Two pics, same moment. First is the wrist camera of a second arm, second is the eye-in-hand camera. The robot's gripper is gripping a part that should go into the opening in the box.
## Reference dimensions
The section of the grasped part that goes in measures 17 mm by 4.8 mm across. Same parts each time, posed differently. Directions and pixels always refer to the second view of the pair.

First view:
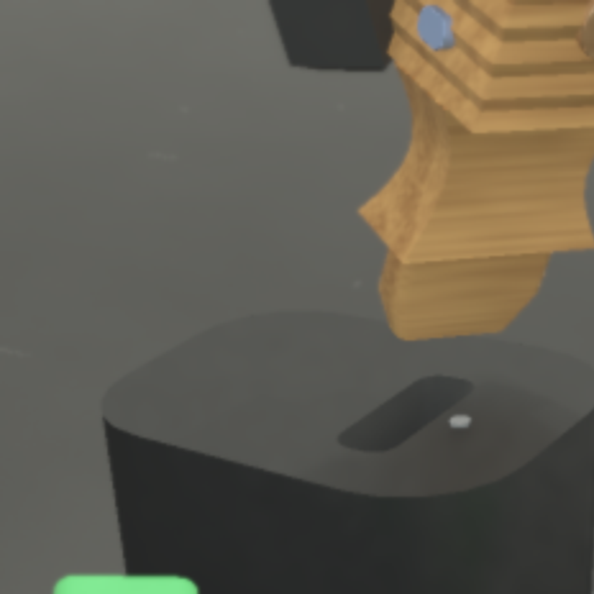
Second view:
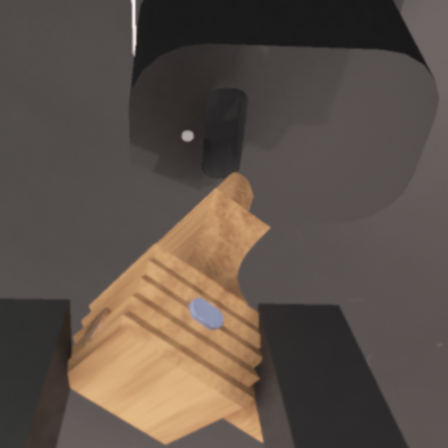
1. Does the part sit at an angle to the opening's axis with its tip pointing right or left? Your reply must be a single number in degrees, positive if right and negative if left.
17
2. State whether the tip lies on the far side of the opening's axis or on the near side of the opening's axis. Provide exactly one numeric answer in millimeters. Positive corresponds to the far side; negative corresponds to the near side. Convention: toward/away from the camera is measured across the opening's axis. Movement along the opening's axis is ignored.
7.8
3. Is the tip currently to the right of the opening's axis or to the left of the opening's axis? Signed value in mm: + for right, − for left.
-1.1
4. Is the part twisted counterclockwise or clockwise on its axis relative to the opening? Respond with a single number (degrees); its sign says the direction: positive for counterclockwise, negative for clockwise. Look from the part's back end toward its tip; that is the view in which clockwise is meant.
-31
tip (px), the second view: (222, 195)
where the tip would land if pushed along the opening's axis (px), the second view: (220, 171)
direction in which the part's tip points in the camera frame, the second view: [0.29, -0.68, 0.68]

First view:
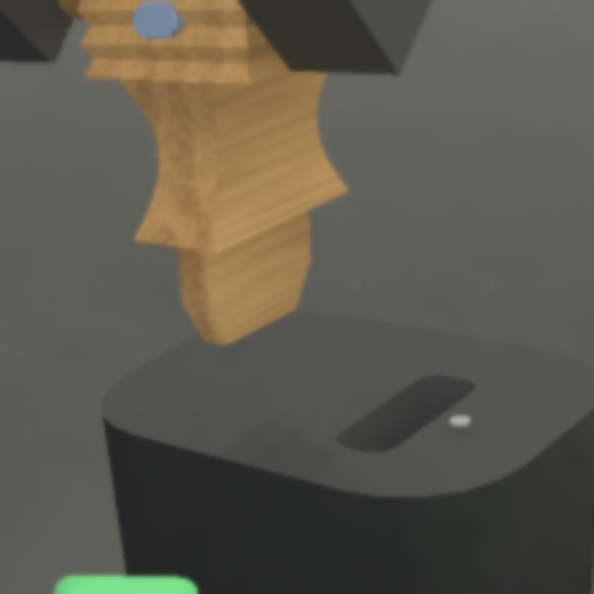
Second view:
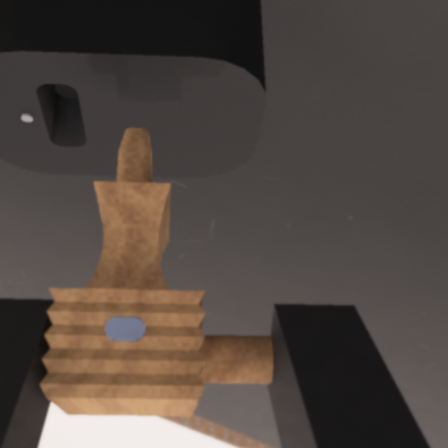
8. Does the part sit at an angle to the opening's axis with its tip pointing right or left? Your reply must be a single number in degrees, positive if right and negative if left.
0
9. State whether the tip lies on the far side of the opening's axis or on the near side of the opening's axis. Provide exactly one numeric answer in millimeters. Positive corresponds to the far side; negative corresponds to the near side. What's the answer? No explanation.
-9.1
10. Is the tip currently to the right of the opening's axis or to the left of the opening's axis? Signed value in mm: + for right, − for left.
12.6
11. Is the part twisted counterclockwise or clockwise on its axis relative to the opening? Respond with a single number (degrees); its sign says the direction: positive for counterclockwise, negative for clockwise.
0
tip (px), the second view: (138, 148)
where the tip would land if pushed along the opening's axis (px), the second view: (140, 94)
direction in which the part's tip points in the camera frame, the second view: [0.01, -0.92, 0.39]

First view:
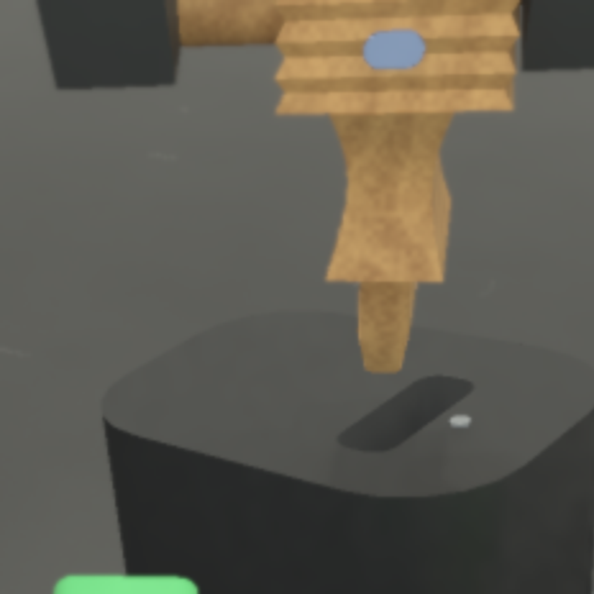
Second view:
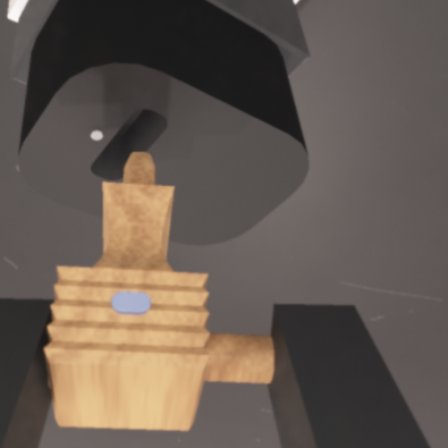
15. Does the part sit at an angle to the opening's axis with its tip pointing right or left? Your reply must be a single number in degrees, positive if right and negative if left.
4
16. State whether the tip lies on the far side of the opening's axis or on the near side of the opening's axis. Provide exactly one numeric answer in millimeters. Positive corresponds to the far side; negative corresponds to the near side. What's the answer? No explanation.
-0.2
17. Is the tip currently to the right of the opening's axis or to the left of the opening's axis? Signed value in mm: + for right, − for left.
1.9
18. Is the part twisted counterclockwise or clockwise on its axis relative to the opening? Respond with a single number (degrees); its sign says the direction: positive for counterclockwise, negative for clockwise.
29
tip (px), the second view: (139, 178)
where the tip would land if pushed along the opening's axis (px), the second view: (138, 145)
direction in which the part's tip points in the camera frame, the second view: [0.00, -0.77, 0.64]
